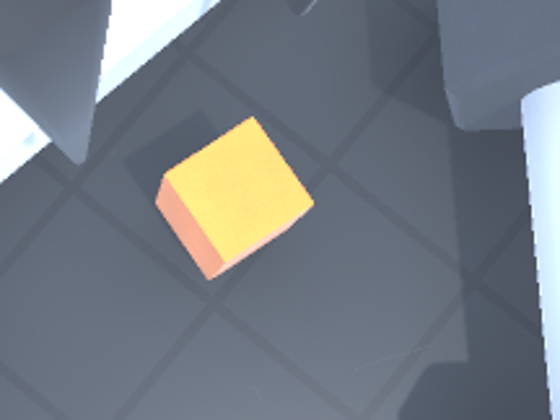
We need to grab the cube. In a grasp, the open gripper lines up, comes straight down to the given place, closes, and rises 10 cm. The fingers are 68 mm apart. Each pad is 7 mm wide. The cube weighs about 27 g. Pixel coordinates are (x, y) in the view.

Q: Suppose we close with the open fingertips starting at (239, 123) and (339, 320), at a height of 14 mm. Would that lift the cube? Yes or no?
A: Yes
